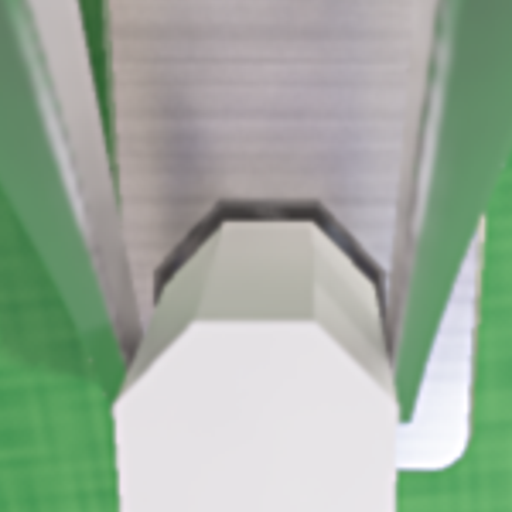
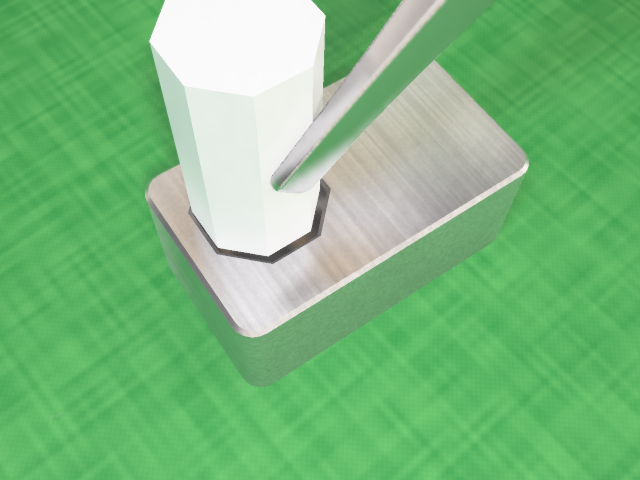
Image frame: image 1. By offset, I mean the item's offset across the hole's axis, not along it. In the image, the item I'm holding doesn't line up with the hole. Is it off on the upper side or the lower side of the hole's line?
lower
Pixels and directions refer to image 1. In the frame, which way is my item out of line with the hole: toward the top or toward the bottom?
bottom
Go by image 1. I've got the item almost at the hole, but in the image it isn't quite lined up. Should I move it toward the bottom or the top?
top
